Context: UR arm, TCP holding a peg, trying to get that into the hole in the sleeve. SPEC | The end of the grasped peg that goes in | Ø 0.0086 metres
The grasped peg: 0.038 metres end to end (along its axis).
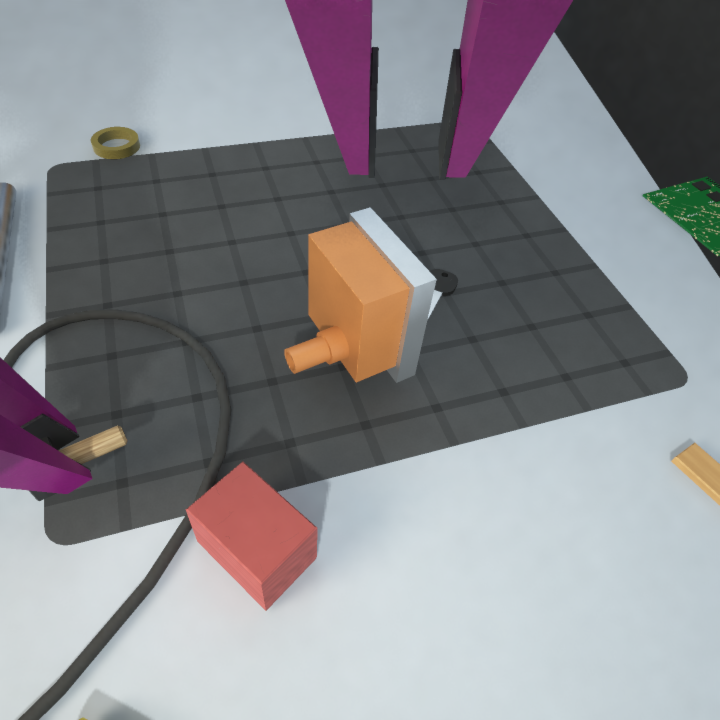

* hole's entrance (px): (290, 361)
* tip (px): (124, 434)
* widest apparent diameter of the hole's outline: 20 px
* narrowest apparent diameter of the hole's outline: 5 px
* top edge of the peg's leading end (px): (121, 426)
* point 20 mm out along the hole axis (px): (249, 377)
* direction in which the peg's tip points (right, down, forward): [0.85, -0.38, 0.36]
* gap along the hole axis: 76 mm
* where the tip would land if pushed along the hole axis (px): (294, 367)
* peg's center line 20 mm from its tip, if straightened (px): (73, 454)
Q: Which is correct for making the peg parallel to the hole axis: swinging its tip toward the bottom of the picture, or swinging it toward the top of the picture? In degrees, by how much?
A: down, 2°
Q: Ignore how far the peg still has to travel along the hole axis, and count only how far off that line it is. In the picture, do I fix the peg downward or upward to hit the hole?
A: Fix it upward in the picture.
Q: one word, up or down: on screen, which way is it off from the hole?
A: down
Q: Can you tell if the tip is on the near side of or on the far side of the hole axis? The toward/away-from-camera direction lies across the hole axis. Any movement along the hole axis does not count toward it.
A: near side
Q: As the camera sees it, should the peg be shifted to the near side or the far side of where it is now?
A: the far side
